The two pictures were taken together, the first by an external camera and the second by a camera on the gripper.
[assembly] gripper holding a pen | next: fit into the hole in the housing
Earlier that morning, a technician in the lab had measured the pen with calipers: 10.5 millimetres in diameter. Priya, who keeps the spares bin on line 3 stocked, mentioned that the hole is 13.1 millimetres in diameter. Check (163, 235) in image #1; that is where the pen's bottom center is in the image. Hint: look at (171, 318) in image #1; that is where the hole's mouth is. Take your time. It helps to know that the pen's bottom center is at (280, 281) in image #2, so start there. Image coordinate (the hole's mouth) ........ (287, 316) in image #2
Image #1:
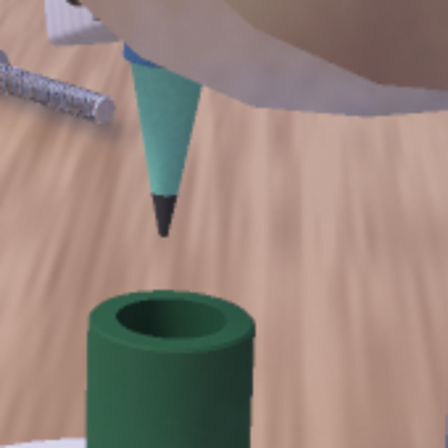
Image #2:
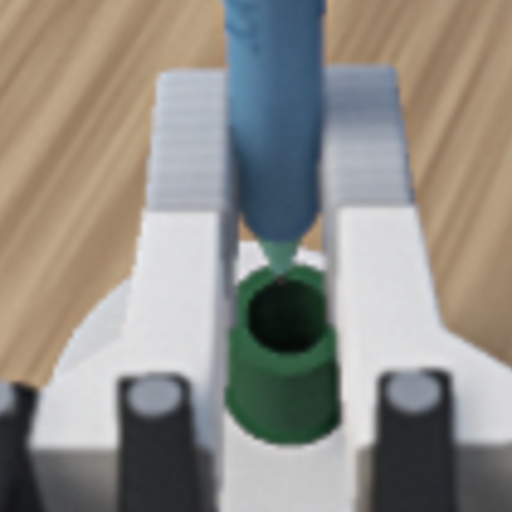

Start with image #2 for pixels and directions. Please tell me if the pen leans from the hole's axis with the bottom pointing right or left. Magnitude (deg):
0.0°
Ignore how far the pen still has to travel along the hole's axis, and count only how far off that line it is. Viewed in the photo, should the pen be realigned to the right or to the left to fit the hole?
Right
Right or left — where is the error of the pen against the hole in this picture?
Left
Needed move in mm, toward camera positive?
1.0 mm
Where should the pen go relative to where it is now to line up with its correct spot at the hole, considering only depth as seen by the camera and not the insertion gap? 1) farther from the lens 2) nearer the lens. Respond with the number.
2
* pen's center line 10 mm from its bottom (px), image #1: (165, 153)
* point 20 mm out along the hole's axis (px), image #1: (176, 155)
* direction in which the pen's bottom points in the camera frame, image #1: [0.00, 0.97, 0.26]
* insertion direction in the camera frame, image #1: [0.00, 0.97, 0.26]
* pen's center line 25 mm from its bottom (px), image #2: (278, 195)
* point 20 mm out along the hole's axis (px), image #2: (287, 255)
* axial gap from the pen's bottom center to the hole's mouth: 10.0 mm
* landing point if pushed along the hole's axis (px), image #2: (281, 310)
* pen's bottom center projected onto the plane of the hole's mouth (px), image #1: (160, 316)
